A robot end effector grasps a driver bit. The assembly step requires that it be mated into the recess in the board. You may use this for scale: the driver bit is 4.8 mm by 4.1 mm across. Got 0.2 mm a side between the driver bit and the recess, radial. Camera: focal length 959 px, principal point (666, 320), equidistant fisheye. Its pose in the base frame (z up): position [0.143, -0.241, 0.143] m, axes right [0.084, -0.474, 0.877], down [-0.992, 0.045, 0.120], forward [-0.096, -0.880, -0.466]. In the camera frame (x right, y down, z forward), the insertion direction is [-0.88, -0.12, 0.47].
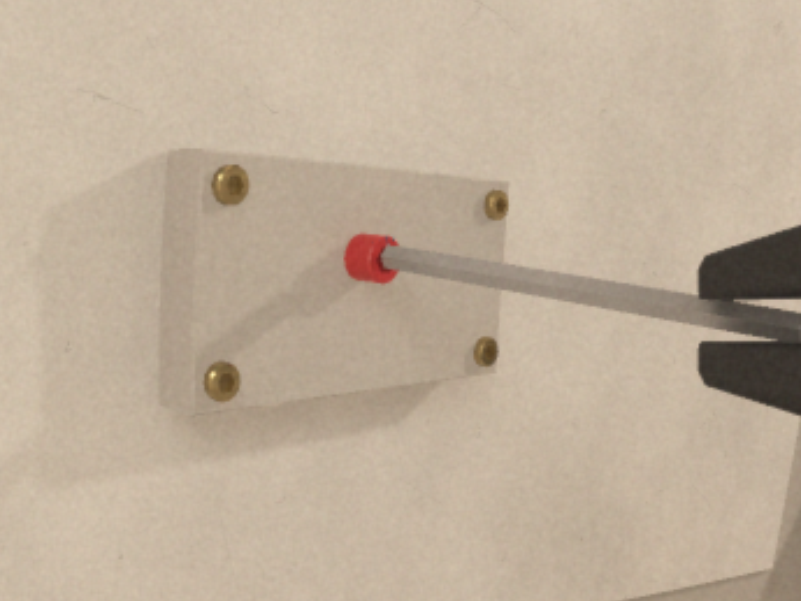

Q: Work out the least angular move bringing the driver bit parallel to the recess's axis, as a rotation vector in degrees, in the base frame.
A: [2, 2, 0]
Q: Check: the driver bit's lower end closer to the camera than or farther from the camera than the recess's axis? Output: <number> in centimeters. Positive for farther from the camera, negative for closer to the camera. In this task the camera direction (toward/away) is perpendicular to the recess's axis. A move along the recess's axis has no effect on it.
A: -0.1
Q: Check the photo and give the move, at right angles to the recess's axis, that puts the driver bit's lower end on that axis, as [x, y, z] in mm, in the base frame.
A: [-0.7, -0.8, 0.0]
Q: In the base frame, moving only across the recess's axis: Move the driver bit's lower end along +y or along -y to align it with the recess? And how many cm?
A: -y, 0.1 cm
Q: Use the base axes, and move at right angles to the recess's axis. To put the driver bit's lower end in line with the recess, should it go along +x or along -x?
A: -x
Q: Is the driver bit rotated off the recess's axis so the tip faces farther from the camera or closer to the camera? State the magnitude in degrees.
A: Farther, 2.2°
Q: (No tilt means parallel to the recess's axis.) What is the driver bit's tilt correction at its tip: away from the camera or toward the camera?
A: The tip needs 2.2° toward the camera.
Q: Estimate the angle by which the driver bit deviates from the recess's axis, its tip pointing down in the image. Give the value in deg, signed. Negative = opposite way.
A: -2.3
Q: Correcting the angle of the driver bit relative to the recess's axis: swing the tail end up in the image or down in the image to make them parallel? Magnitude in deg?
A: Up, 2.3°
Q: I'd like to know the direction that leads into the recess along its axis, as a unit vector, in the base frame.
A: [0.00, 0.00, -1.00]
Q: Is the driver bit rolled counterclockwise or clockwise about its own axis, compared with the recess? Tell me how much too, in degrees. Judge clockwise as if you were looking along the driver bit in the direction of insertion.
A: Hard to tell from this view: probably between 12.0° clockwise and 19.0° counterclockwise. A closer look or another angle would help.
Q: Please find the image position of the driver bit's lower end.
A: (389, 256)
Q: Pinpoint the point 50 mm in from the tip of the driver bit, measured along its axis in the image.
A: (617, 296)
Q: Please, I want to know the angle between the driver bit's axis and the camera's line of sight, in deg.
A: 43.1°
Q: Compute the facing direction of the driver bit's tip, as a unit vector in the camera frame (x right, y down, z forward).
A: [-0.85, -0.16, 0.50]
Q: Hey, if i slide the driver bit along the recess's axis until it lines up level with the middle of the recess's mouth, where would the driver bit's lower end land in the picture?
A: (383, 256)
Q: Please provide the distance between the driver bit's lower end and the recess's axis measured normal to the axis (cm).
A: 0.1 cm
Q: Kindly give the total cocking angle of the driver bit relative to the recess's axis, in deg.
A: 3.2°
